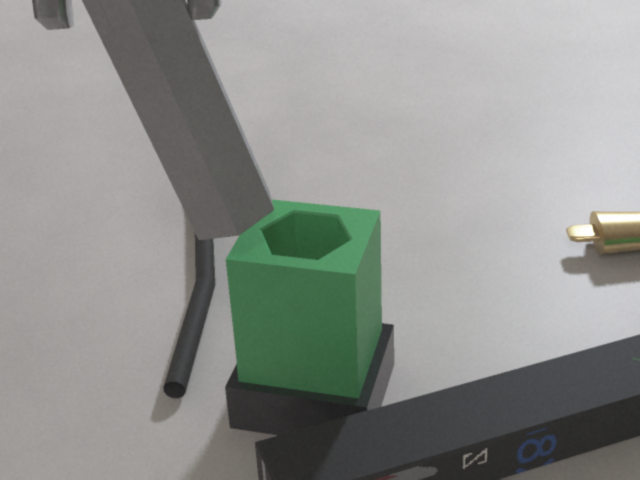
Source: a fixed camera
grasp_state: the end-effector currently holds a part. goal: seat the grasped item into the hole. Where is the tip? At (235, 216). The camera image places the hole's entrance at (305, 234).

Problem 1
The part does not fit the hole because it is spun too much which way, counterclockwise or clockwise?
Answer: clockwise
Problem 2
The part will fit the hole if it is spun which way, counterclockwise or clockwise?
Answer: counterclockwise
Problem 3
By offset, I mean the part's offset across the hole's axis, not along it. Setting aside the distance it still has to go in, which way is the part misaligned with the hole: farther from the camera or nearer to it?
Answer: Nearer
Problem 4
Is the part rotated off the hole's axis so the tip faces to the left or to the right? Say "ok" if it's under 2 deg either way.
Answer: Right
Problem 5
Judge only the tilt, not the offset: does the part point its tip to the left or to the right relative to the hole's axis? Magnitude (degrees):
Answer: 17 deg right
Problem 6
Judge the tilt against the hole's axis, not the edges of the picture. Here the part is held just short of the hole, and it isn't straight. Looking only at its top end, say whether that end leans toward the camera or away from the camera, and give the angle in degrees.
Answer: Away from the camera, 4°
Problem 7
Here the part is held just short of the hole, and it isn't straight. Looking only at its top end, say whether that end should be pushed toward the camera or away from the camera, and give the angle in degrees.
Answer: Toward the camera, 4°
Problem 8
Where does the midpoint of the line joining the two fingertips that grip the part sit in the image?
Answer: (131, 22)
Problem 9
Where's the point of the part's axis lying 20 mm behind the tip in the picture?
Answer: (191, 121)
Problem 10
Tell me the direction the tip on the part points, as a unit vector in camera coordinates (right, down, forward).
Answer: [0.34, 0.81, 0.48]
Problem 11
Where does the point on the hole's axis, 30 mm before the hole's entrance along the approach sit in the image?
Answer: (296, 89)
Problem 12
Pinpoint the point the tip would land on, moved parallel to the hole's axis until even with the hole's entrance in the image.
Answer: (238, 250)
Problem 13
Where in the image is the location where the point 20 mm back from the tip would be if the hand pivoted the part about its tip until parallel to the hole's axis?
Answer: (225, 117)
